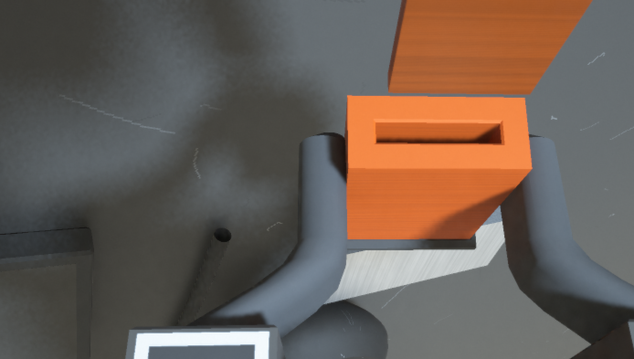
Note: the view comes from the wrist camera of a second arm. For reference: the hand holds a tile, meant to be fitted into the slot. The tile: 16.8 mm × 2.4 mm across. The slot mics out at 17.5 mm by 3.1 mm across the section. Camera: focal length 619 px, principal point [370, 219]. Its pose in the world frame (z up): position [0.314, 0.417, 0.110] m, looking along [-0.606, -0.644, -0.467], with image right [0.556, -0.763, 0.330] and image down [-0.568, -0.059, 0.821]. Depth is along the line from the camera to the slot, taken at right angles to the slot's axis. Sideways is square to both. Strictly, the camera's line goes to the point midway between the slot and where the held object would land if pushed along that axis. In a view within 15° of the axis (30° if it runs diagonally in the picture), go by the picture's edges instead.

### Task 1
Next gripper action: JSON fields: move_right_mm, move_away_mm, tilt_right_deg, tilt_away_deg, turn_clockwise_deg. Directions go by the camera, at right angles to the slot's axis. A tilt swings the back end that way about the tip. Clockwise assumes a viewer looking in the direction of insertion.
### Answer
{"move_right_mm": 0.0, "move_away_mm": 0.0, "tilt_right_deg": 0, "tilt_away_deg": 0, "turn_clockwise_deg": 0}
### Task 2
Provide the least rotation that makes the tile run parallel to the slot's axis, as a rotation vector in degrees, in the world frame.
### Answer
[0, 0, 0]
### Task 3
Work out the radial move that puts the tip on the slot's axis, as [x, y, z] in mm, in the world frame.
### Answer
[0.0, 0.0, 0.0]
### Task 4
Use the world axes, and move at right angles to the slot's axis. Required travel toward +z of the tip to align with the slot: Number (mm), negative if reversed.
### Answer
0
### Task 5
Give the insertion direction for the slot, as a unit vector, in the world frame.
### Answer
[-0.78, -0.58, -0.24]
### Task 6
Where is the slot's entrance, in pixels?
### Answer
[439, 132]
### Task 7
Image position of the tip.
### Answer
[458, 85]
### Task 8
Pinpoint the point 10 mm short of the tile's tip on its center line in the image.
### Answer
[478, 37]
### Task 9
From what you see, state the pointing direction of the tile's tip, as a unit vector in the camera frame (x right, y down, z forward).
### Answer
[-0.07, 0.28, 0.96]
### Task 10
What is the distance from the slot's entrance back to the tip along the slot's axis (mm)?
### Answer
13
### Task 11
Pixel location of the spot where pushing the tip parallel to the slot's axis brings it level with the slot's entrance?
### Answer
[439, 132]
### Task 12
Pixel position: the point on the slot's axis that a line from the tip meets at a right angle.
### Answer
[458, 85]
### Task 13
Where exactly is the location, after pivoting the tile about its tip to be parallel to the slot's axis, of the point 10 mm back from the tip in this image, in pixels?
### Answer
[478, 37]
